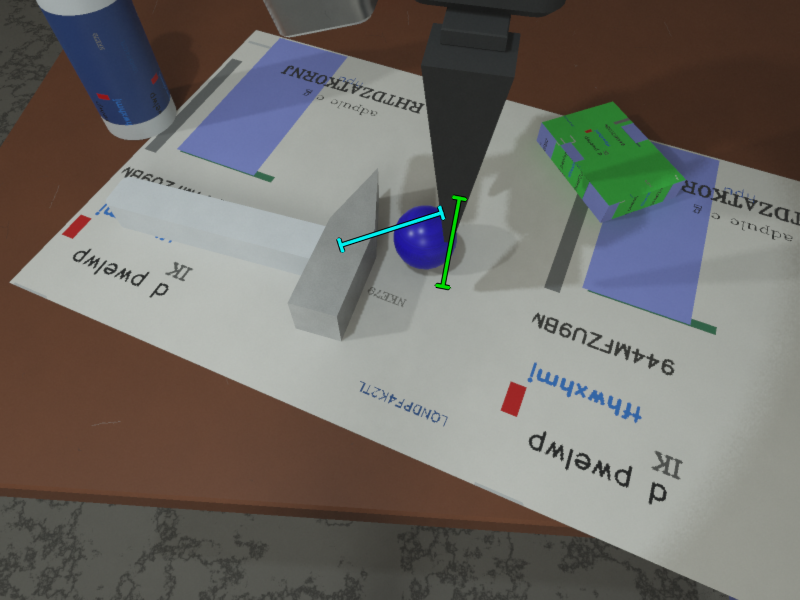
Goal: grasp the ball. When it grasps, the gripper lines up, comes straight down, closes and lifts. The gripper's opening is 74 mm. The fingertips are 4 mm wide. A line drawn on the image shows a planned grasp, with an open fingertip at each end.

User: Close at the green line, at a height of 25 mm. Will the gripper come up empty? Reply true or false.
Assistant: true

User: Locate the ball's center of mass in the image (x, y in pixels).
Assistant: (425, 237)
